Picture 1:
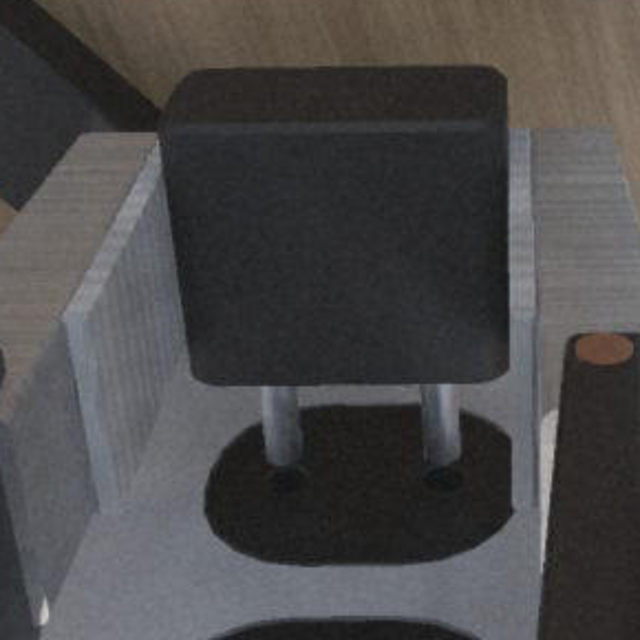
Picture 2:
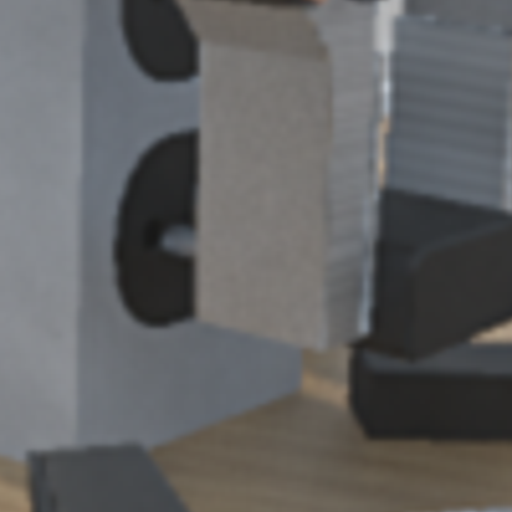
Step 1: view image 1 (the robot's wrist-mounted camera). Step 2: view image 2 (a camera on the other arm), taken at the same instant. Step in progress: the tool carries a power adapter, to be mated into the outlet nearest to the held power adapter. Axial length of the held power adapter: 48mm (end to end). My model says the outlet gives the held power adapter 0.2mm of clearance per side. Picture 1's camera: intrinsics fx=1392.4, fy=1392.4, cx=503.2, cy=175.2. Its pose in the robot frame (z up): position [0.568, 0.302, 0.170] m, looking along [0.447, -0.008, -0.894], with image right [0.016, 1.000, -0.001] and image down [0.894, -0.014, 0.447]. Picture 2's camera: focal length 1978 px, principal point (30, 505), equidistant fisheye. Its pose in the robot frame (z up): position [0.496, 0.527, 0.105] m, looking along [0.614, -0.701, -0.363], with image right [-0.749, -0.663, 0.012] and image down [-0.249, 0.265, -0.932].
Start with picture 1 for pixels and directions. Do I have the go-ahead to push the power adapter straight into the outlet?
Yes. It's lined up and straight, so guide it straight in.
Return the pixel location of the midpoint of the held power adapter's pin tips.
(363, 457)
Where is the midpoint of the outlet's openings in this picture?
(364, 477)
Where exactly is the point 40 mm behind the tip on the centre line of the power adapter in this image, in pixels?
(341, 159)
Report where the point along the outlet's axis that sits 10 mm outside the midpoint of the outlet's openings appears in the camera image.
(359, 410)
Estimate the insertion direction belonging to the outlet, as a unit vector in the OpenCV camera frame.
[0.02, 0.89, 0.45]
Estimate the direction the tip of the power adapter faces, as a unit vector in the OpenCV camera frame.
[0.01, 0.89, 0.45]
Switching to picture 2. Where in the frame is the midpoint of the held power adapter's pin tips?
(207, 228)
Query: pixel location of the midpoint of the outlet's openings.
(191, 225)
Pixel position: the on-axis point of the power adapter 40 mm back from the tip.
(429, 276)
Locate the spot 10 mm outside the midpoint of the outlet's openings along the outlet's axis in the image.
(243, 236)
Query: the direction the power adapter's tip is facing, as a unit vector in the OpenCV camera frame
[-0.75, -0.25, 0.61]
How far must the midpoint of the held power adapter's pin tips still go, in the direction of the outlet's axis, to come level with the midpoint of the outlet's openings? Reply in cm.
0.32 cm
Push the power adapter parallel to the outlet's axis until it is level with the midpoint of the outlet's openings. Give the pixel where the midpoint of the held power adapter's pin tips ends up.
(191, 225)
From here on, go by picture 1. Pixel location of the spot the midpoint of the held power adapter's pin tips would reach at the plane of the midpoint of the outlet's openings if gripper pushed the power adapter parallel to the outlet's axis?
(365, 478)
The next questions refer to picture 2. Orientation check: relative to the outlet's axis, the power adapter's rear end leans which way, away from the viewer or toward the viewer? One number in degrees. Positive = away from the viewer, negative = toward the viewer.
0
